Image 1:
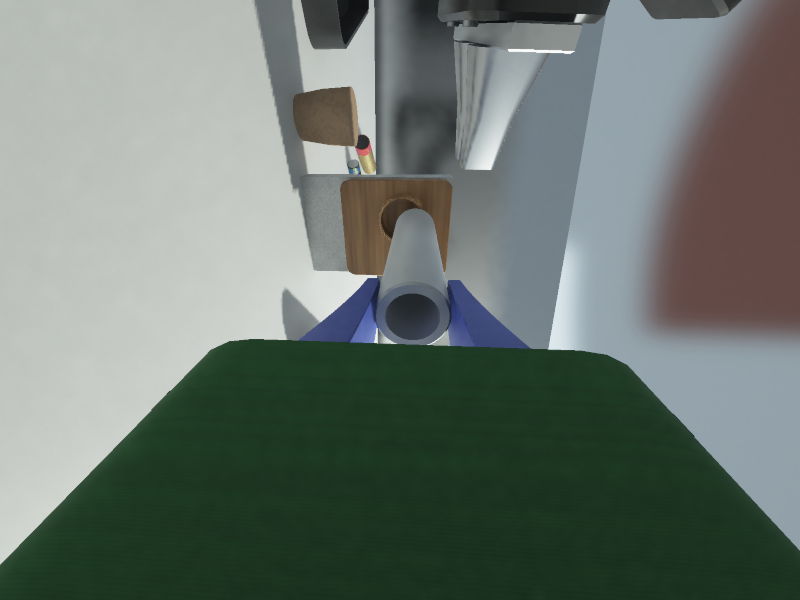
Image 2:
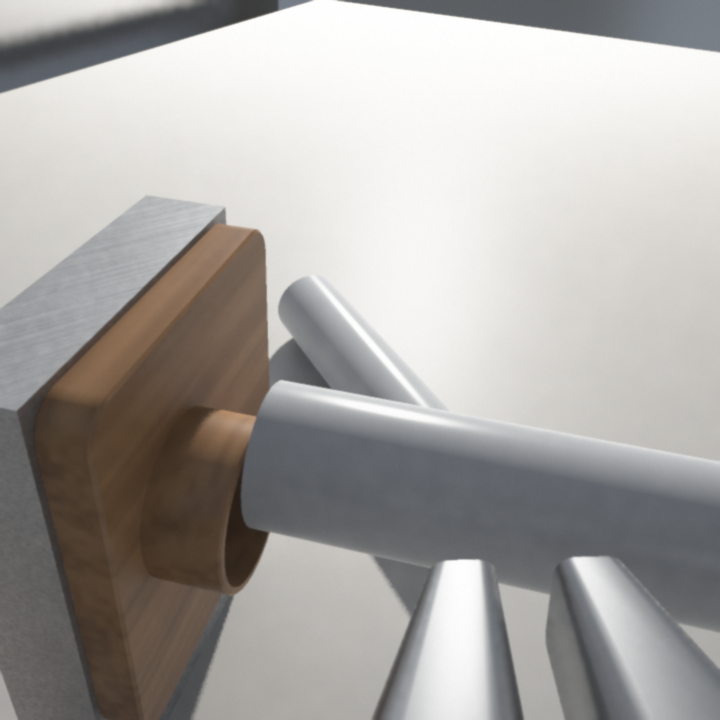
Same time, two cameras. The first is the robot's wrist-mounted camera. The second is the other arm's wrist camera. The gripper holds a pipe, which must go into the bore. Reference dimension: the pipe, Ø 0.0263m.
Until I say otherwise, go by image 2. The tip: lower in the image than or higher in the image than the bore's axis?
higher

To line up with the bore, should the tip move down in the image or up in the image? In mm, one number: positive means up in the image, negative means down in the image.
-9.6
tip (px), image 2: (268, 453)

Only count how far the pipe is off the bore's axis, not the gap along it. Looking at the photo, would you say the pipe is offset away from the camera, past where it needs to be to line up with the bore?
No

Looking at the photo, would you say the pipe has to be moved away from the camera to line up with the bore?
Yes
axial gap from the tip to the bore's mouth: 1.0 mm
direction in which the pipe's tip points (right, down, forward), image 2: [-0.97, -0.17, 0.18]
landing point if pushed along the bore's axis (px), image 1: (414, 228)
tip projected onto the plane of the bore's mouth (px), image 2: (263, 452)
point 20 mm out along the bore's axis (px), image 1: (400, 228)

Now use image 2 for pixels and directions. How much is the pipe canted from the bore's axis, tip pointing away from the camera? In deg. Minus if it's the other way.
0
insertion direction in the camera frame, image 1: [0.06, -0.47, 0.88]
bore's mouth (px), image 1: (401, 220)
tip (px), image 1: (414, 228)
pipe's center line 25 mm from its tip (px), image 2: (407, 481)
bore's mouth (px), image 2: (255, 506)
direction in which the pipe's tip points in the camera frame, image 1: [0.06, -0.47, 0.88]
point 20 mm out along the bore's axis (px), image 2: (364, 530)
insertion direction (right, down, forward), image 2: [-0.97, -0.17, 0.18]
